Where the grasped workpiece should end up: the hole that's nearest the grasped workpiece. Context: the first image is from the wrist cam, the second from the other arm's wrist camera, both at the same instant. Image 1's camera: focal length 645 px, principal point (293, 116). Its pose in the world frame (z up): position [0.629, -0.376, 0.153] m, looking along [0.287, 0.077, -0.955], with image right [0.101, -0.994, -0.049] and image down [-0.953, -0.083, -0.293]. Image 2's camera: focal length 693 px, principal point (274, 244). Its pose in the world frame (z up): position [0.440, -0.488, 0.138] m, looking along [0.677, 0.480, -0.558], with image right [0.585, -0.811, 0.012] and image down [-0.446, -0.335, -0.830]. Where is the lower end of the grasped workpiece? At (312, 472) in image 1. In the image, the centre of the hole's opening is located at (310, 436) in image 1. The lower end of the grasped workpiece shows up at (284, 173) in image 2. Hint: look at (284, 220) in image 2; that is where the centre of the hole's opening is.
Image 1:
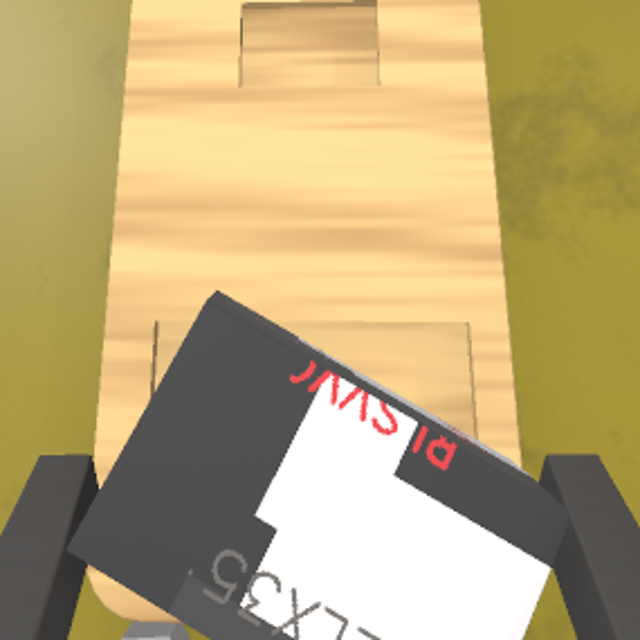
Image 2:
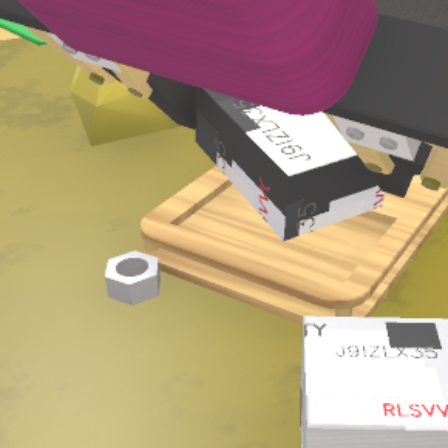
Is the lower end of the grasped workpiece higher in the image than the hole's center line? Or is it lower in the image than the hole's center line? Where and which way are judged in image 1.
Lower
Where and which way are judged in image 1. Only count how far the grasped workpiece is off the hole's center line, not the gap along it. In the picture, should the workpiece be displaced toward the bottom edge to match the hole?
No
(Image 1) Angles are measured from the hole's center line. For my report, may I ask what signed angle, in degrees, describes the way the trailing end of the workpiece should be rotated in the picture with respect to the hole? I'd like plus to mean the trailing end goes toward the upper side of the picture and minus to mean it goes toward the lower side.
+5°
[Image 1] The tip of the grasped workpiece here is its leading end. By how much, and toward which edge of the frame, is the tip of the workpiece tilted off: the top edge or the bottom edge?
5° toward the top edge
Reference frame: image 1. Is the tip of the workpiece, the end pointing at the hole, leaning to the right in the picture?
No
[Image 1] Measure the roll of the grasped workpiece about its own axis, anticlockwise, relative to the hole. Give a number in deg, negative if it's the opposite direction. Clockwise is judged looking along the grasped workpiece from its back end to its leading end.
-29
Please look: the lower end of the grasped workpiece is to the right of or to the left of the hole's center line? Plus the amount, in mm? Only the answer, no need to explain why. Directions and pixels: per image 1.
0.7 mm right
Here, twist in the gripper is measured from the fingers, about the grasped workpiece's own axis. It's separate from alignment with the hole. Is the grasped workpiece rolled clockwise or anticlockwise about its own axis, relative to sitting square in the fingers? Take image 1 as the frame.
Clockwise
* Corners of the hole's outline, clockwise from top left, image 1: (154, 321), (469, 321), (487, 567), (139, 560)
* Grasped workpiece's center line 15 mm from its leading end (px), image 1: (320, 507)
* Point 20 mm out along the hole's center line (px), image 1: (308, 458)
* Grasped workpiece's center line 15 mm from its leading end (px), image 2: (287, 133)
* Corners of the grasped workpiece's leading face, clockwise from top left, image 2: (195, 142), (285, 118), (381, 207), (283, 241)
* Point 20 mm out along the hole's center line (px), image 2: (285, 168)
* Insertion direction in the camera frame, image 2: [-0.01, 0.83, 0.56]
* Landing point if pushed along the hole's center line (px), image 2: (283, 224)
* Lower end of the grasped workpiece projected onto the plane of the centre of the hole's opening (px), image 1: (314, 449)
